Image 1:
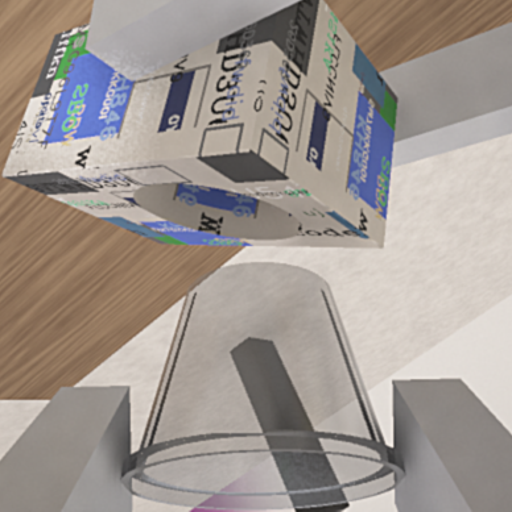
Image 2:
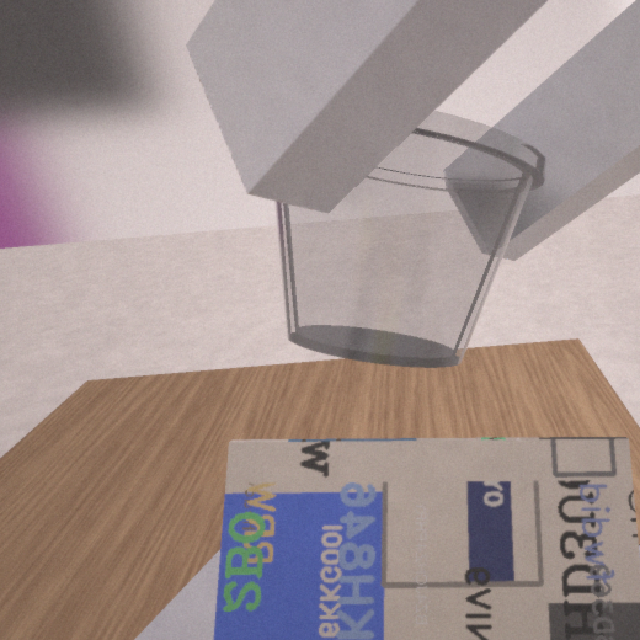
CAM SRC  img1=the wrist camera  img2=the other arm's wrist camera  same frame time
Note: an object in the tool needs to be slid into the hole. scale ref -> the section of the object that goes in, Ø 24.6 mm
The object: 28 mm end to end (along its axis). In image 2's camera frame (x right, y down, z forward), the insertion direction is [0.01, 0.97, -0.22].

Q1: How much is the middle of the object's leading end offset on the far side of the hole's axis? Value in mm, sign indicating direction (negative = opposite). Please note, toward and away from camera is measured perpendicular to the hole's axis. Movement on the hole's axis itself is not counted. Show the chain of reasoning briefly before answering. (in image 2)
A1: Image 2: leading end at (376, 346), hole at (418, 441)
Image 1: leading end at (259, 299), hole at (217, 215)
Let g be the gap along the axis, d the offset away from image 2's camera, and s the offset to the right in image 2
s ≈ -6.3 mm
In image 2 it looks 13.2 mm out along the axis: 1.0 g - 0.02 d = 13.2
In image 1 it looks 9.8 mm across the axis (right is positive): -0.71 d - 0.7 s = 9.8
Solving: g = 13.0 mm, d = -7.6 mm
Answer: -7.6
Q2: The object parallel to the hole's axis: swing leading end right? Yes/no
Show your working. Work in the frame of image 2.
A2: Leading end at (376, 346)
20 mm back along its center line: (397, 204)
If it were straight, that would be at (378, 216)
The difference has a component of 19.9 px right
At about 6.97 px/mm, that's 19.9 / 6.97 = 2.9 mm
Its rear end leans asin(2.9 / 20) = 8° that way, so its leading end points left
Answer: yes
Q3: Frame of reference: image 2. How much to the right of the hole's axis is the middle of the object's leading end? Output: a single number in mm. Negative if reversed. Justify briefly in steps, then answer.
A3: Leading end at (376, 346), hole at (418, 441)
Gap along the axis ≈ 13.1 mm
Pushed straight in, it lands at (374, 441)
Its miss has a component of 43.6 px left
Scale that way ≈ 6.97 px/mm
Offset = 43.6 / 6.97 = 6.3 mm
Answer: -6.3
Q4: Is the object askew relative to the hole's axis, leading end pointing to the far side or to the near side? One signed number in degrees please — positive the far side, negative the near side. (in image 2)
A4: 20
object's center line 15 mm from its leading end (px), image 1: (261, 390)
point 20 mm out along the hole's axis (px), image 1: (192, 329)
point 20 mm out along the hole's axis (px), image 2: (418, 314)
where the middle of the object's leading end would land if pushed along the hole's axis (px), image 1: (272, 225)
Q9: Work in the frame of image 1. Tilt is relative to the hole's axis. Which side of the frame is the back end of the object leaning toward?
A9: Right
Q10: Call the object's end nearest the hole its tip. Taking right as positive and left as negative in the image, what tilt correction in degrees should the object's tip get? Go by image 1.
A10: 9°
